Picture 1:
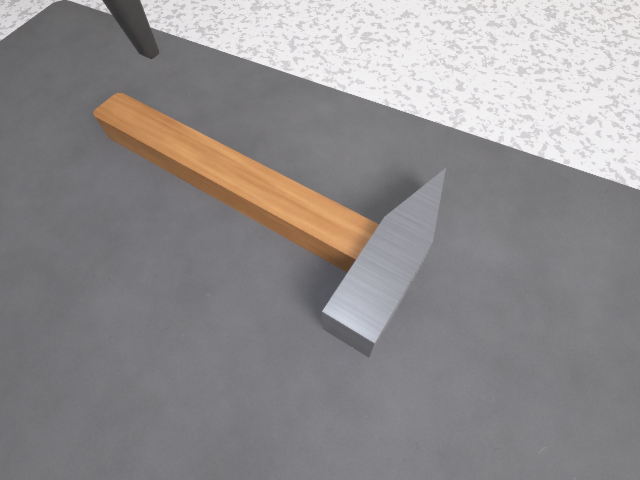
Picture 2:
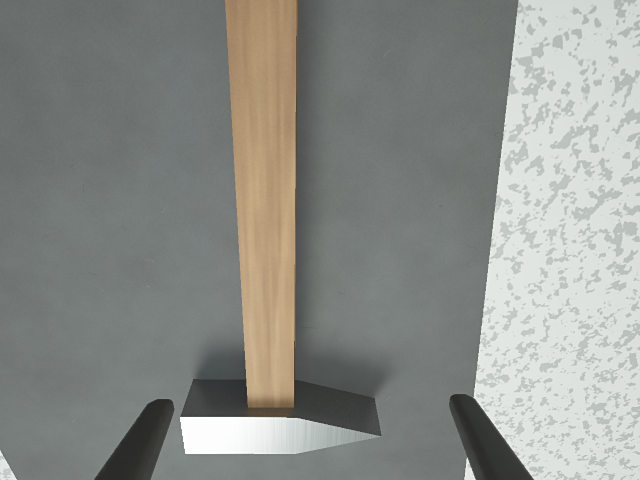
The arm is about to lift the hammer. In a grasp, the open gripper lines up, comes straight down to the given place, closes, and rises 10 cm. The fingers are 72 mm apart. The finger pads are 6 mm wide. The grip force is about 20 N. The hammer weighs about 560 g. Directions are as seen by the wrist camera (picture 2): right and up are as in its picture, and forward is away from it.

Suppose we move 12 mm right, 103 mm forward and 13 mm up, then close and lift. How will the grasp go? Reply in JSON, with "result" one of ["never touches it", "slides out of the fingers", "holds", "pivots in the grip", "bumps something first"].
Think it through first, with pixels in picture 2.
Open fingertips: (267, 299) and (409, 297)
Their height above the table: 9 mm
Way in: a finger hits the hammer at (256, 315).
Answer: {"result": "bumps something first"}

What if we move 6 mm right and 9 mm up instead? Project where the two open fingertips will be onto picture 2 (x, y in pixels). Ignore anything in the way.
(196, 372) and (471, 368)

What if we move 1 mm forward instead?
(173, 404) and (447, 400)
